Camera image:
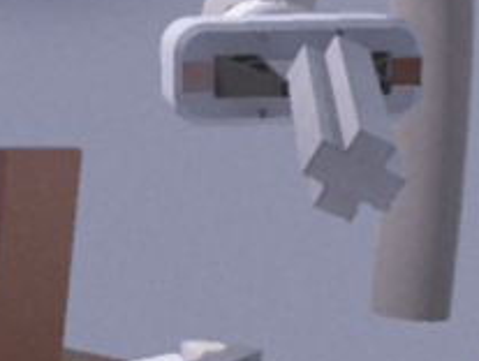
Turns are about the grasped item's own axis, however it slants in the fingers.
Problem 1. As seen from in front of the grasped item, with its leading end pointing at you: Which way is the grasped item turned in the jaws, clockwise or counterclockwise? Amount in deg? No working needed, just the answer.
25.7 deg clockwise
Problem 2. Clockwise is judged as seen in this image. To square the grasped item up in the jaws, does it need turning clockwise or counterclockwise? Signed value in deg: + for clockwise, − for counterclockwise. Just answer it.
-25.7
